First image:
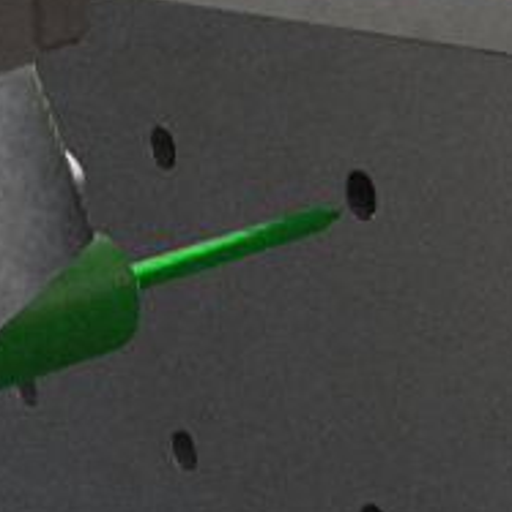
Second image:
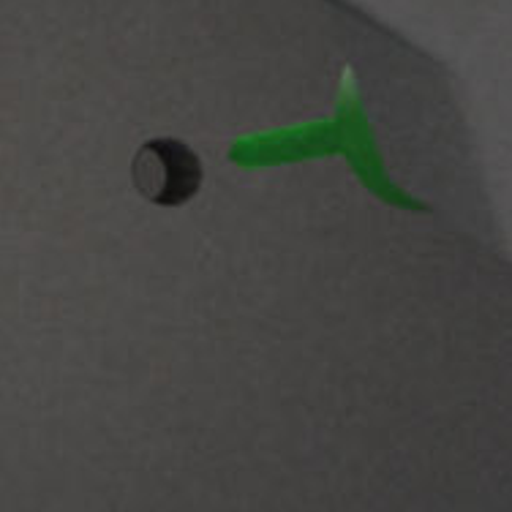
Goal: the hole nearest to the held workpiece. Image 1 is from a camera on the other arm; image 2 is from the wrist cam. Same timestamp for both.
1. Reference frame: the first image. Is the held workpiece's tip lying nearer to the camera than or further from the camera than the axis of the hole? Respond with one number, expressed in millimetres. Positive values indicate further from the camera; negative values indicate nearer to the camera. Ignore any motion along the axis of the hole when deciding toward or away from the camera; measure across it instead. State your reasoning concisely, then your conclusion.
Leading end at (341, 211), hole at (359, 195)
Gap along the axis ≈ 4.9 mm
Pushed straight in, it lands at (386, 200)
Its miss has a component of 24.7 px nearer to the camera
Scale that way ≈ 6.78 px/mm
Offset = 24.7 / 6.78 = 3.6 mm
So: -3.6
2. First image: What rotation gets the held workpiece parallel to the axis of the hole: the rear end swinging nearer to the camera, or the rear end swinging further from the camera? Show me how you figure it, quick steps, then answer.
If it were straight, the held workpiece would be seen about 54° from end-on
It's seen about 43° from end-on
Its rear end leans 54 - 43 = 11° nearer to the camera, so its leading end points further from the camera
So: Further
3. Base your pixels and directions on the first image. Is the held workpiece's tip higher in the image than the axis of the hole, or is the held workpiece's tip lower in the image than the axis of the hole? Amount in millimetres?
Lower, 1.0 mm
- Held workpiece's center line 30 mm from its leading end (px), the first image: (94, 291)
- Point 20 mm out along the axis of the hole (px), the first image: (173, 237)
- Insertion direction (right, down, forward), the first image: [0.82, -0.25, 0.51]
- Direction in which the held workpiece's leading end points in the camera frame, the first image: [0.69, -0.30, 0.66]
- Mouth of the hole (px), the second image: (167, 172)
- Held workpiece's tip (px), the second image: (229, 156)
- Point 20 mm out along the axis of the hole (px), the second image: (208, 169)
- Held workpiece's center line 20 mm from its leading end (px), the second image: (346, 134)
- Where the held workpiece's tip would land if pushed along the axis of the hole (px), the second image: (218, 157)
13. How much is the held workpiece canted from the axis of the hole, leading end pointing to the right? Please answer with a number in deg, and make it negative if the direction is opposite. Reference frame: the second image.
-12
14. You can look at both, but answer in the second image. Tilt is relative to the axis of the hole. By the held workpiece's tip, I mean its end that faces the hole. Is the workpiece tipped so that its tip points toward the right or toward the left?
Its tip points toward the left.
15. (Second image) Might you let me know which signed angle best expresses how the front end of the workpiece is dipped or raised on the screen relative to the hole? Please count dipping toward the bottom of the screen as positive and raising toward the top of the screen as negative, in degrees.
+3°
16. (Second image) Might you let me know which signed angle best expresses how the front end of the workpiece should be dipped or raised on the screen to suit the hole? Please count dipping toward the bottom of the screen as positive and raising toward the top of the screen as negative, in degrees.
-3°
